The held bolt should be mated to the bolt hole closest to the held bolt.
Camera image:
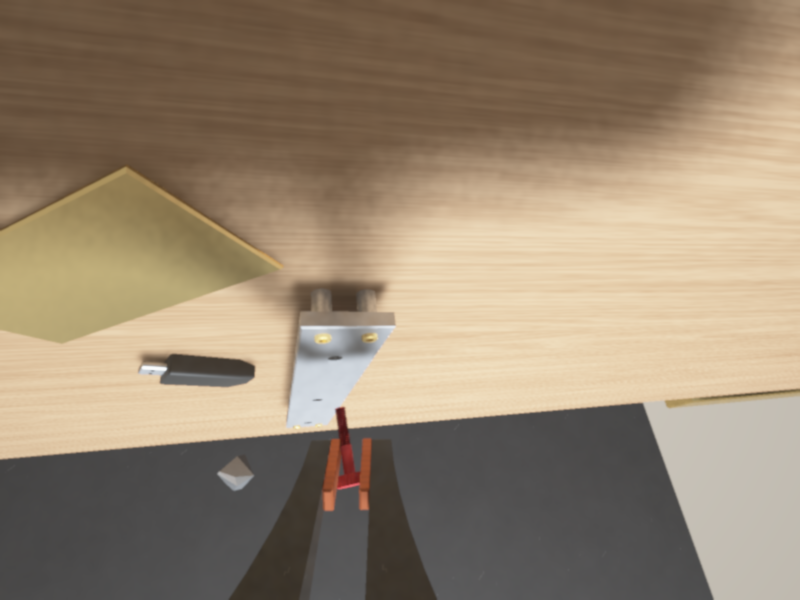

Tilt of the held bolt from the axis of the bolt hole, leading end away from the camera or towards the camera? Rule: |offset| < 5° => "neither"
neither
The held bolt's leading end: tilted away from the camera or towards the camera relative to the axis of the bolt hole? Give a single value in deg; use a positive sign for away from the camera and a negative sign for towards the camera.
+2
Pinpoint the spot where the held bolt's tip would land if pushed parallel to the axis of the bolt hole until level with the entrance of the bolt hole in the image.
(337, 357)
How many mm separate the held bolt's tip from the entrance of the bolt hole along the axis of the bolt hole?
14.0 mm
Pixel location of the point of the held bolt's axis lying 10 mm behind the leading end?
(345, 446)
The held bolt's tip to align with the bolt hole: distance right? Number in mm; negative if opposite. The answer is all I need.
-0.6
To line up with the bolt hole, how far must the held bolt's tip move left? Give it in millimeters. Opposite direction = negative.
+0.6
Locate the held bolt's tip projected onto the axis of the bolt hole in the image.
(337, 408)
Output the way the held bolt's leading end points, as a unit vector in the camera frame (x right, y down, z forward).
[-0.21, -0.88, 0.43]
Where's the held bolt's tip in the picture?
(340, 408)
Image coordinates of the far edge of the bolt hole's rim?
(335, 360)
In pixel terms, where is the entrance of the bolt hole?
(335, 358)
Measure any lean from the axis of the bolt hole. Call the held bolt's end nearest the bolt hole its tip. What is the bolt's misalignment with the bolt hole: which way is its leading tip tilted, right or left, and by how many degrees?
Left, 6 degrees
